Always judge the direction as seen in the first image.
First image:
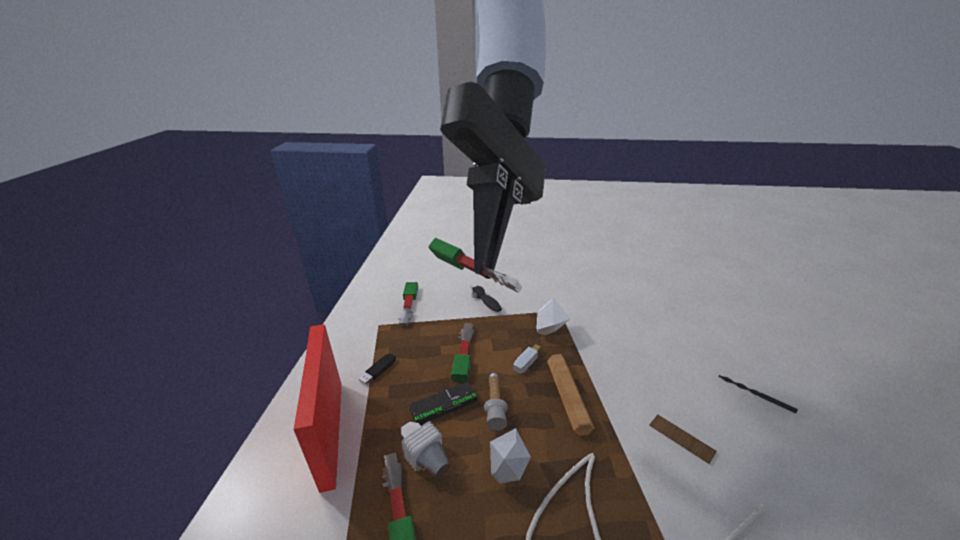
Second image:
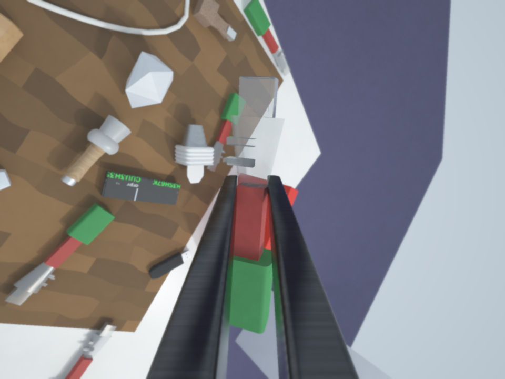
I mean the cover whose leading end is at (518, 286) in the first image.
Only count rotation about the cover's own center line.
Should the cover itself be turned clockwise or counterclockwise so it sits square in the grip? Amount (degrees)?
Counterclockwise, 17°
